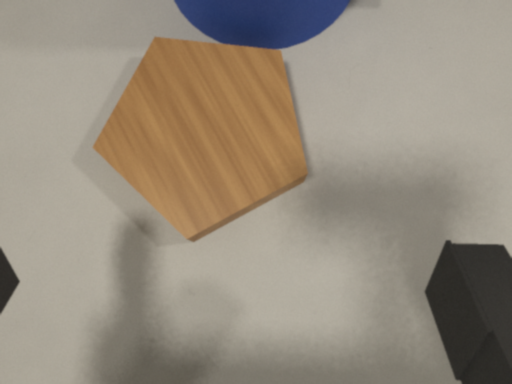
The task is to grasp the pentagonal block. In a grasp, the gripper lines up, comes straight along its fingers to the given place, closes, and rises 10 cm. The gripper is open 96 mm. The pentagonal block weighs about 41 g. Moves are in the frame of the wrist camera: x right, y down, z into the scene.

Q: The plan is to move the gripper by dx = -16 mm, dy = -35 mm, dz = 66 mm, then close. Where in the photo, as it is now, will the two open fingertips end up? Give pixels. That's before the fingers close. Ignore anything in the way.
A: (68, 138) and (316, 142)

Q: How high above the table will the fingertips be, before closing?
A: 12 mm

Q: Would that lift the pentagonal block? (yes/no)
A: yes

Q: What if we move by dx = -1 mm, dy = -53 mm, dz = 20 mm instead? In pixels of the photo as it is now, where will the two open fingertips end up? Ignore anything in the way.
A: (45, 51) and (397, 56)

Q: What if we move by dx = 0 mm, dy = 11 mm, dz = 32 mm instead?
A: (71, 277) and (387, 285)

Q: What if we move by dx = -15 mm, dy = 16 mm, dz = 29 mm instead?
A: (16, 293) and (339, 301)

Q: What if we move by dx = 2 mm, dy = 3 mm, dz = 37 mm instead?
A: (82, 248) and (388, 255)
